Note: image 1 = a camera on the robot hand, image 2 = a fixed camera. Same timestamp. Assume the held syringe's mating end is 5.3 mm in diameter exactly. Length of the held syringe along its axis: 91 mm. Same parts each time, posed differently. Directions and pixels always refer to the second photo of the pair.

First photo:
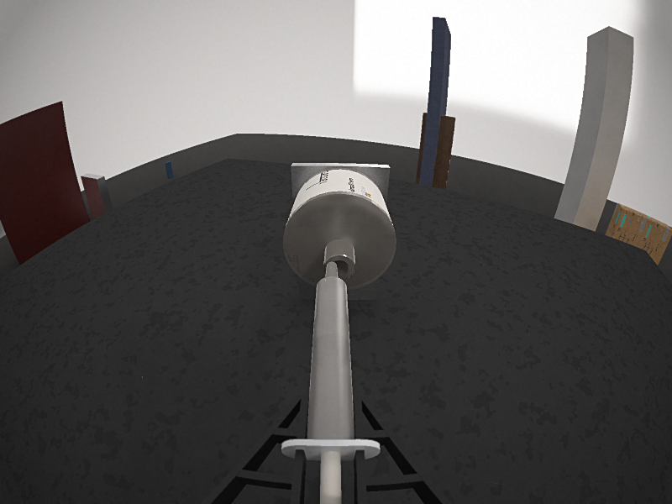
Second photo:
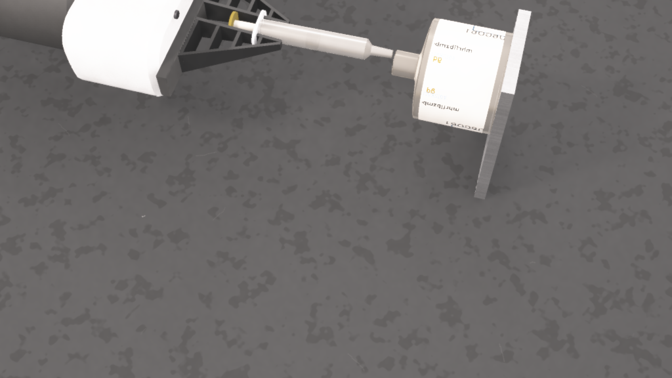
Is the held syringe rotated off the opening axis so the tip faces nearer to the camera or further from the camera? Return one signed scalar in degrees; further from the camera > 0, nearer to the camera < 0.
1

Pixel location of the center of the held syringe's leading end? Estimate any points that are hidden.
(392,54)

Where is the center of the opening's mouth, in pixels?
(394,62)

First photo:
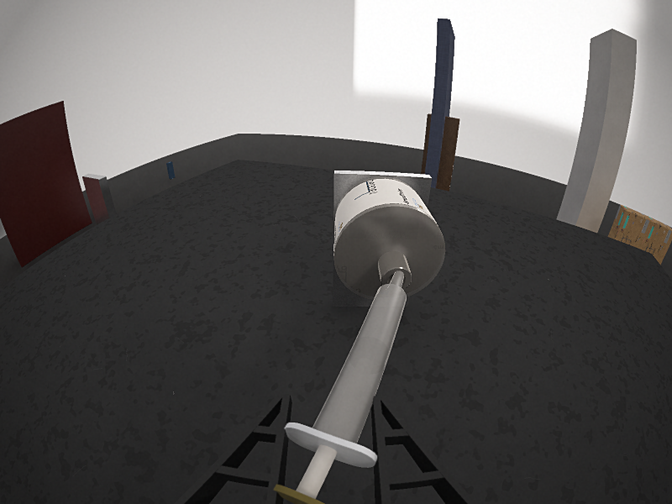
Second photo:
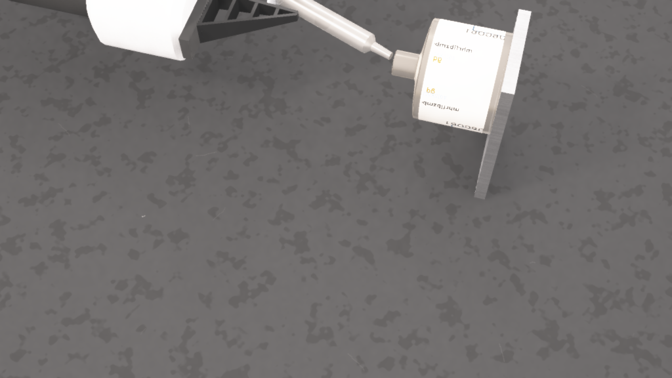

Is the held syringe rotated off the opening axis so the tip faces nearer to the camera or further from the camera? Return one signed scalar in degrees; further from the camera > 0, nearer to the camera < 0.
-13

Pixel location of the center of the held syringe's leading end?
(390,56)

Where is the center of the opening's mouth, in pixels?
(394,62)
